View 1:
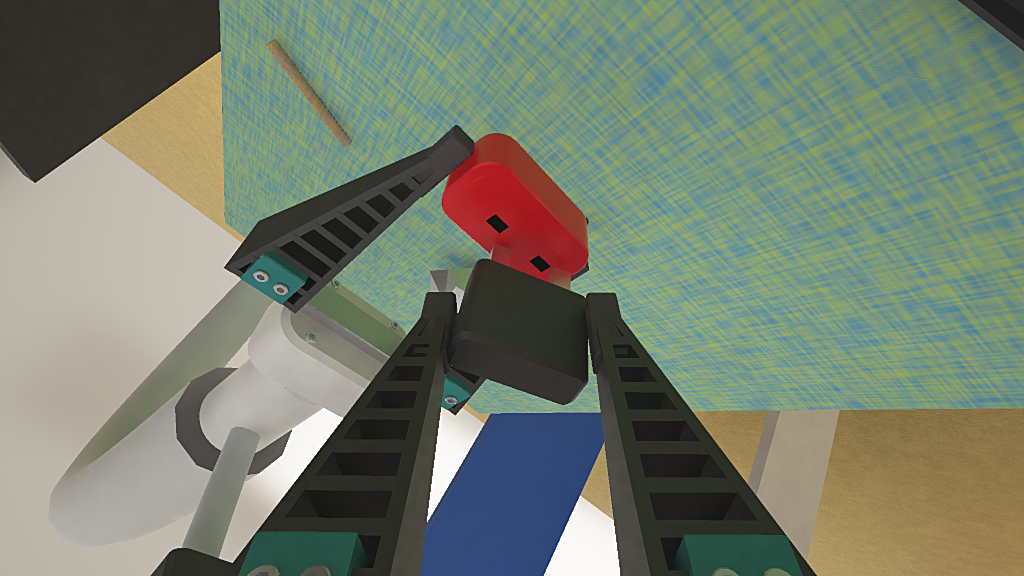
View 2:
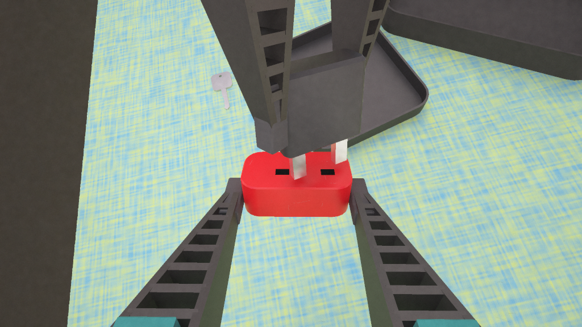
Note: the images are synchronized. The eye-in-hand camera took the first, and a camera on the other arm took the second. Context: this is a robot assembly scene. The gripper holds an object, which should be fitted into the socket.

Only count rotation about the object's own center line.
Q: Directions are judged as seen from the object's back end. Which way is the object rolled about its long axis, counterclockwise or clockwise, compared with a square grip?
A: Clockwise
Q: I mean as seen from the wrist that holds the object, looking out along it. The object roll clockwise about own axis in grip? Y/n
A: Yes
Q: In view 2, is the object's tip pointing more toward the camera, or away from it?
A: Away
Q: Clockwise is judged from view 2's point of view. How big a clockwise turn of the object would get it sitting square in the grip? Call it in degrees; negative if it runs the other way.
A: -22
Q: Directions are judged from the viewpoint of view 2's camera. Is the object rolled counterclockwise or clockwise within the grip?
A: Clockwise
